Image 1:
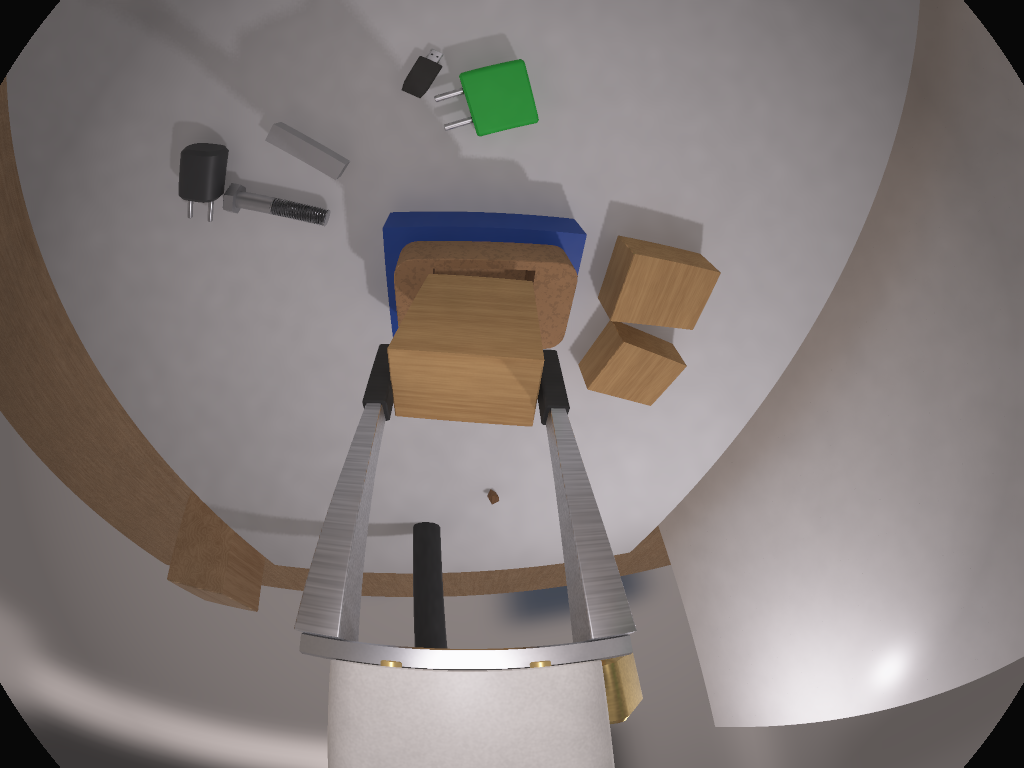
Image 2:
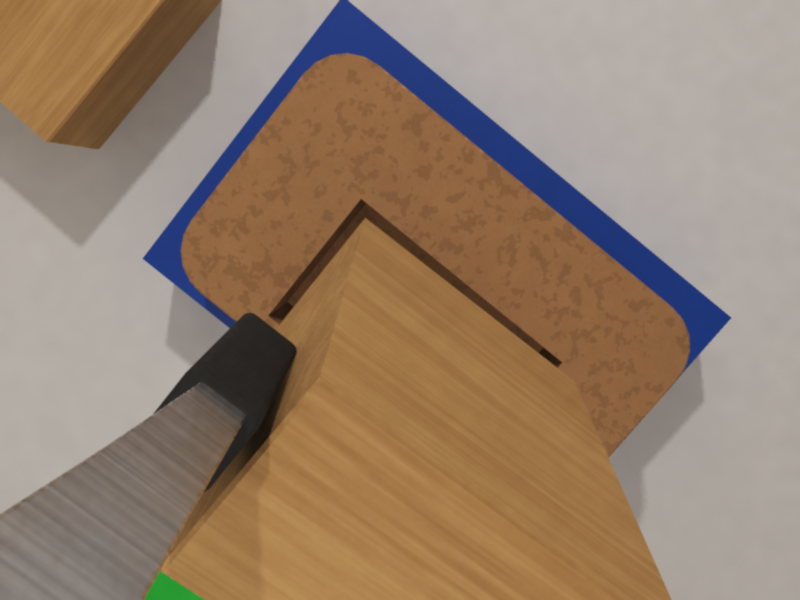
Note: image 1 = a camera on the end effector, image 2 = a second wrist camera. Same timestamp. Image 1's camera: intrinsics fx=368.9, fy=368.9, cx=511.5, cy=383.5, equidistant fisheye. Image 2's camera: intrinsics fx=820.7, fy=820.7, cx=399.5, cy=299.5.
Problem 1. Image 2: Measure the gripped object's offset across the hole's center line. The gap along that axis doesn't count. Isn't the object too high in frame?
No
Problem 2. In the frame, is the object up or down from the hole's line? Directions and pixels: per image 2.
It's down from the line in the frame.
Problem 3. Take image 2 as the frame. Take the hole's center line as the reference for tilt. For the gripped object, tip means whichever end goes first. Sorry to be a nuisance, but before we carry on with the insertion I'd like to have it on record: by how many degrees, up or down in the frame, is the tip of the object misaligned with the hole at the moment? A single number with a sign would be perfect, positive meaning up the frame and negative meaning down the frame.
+11°
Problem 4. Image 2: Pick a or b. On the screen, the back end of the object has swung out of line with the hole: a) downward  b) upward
a
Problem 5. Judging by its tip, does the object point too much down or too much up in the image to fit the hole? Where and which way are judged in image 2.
up
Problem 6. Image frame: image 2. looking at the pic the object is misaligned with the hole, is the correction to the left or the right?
to the left
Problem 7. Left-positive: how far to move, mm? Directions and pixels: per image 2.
2.2 mm
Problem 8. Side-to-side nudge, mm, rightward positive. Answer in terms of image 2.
-2.2 mm
